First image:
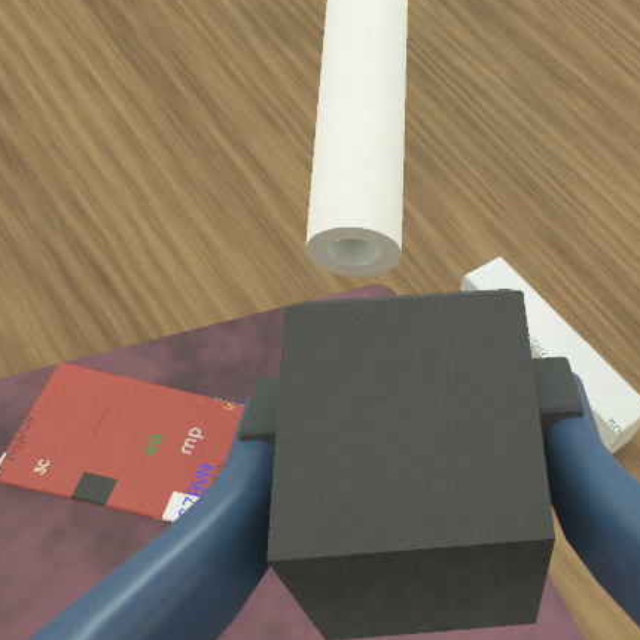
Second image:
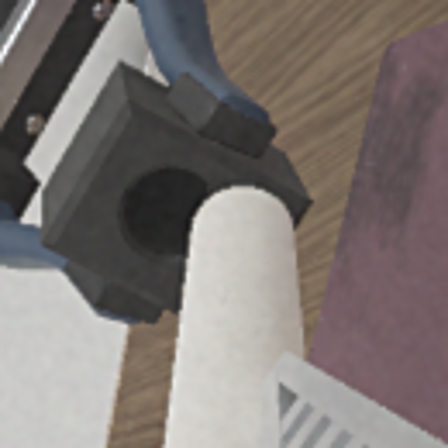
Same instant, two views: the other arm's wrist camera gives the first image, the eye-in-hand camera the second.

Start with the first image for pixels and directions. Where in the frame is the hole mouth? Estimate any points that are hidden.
[405, 355]
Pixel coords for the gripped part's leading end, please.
[353, 252]
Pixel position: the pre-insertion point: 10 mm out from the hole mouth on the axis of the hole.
[403, 304]
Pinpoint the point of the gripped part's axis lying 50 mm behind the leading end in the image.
[365, 50]
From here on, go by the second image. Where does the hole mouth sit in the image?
[171, 214]
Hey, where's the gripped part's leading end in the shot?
[243, 235]
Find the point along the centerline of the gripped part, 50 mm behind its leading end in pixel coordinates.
[240, 350]
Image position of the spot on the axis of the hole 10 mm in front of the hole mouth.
[175, 231]
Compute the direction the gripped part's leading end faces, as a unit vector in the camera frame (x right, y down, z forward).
[-0.04, -0.48, 0.88]
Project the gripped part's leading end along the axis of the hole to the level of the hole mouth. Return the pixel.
[225, 189]
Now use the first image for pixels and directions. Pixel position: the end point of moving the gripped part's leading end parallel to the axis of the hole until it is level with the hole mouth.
[352, 378]
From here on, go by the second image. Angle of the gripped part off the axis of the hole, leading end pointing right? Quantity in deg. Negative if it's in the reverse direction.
7
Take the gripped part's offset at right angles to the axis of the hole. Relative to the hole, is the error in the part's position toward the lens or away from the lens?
Toward the lens
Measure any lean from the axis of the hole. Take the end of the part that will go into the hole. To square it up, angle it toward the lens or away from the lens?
Toward the lens
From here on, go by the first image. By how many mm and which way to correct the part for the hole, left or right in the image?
9 mm right
